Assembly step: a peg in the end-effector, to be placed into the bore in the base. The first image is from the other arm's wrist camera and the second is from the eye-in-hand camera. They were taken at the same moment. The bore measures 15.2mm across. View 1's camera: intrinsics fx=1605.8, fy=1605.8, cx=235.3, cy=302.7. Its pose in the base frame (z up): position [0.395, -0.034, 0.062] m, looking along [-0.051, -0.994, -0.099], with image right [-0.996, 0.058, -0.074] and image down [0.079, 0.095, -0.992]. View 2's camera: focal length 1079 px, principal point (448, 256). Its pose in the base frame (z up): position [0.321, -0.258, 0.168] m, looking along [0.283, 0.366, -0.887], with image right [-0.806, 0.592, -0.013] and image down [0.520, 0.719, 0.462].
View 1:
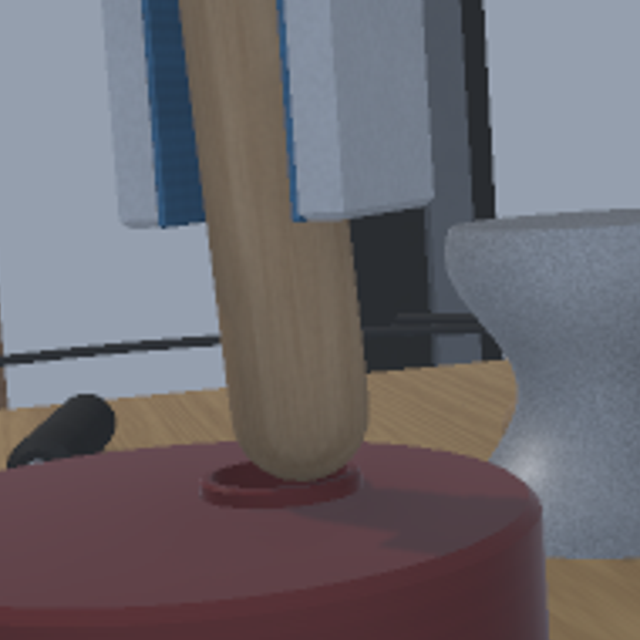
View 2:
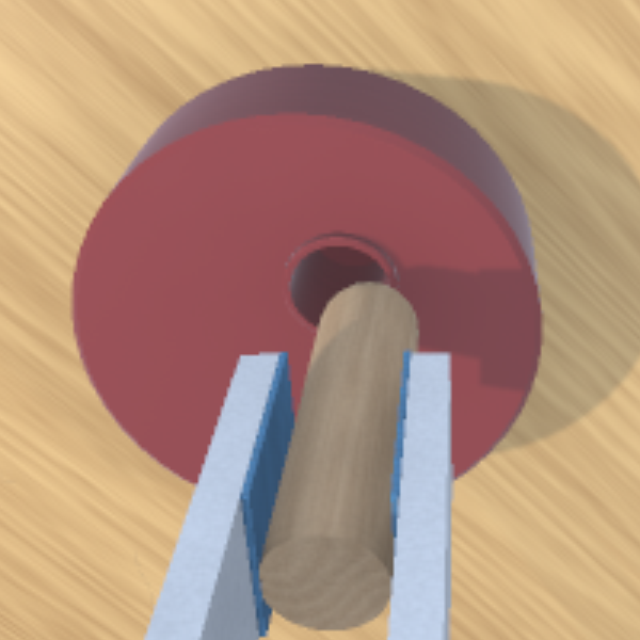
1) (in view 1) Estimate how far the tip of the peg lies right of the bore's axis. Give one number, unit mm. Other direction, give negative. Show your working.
Leading end at (307, 477), bore at (279, 472)
Gap along the axis ≈ 0.2 mm
Pushed straight in, it lands at (308, 479)
Its miss has a component of 27.9 px right
Scale that way ≈ 9.37 px/mm
Offset = 27.9 / 9.37 = 3.0 mm
=> 3.0
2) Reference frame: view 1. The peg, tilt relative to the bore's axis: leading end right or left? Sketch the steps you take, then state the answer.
Leading end at (307, 477)
30 mm back along its center line: (274, 194)
If it were straight, that would be at (287, 192)
The difference has a component of 13.8 px left
At about 9.7 px/mm, that's 13.8 / 9.7 = 1.4 mm
Its rear end leans asin(1.4 / 30) = 3° that way, so its leading end points right
=> right
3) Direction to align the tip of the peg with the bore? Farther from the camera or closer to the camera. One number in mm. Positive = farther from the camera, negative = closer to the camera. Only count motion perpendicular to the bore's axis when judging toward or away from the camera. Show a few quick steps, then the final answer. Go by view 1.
View 1: leading end at (307, 477), bore at (279, 472)
View 2: leading end at (373, 305), bore at (340, 290)
Let g be the gap along the axis, d the offset away from view 1's camera, and s the offset to the right in view 1
s ≈ 3.0 mm
In view 1 it looks -0.7 mm out along the axis: 0.98 g + 0.2 d = -0.7
In view 2 it looks 1.2 mm out along the axis: 0.5 g - 0.62 d - 0.61 s = 1.2
Solving: g = 0.2 mm, d = -4.7 mm
=> 4.7
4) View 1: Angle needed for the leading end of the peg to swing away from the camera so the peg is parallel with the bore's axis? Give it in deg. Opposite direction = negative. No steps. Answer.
-2
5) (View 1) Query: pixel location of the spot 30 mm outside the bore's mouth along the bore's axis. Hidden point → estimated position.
(259, 195)
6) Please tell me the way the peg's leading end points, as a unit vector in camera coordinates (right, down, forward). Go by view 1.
[0.12, 0.98, 0.13]
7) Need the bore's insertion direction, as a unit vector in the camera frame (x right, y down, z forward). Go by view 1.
[0.07, 0.99, 0.10]
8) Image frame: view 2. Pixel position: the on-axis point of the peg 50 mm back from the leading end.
(330, 549)
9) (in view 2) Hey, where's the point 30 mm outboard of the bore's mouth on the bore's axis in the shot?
(315, 406)
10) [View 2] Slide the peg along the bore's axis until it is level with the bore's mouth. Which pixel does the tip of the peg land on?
(373, 304)
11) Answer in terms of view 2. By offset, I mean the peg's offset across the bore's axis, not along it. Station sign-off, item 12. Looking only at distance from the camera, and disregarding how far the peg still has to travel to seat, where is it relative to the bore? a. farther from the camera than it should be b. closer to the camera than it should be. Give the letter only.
a
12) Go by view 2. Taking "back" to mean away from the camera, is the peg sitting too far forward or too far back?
too far back
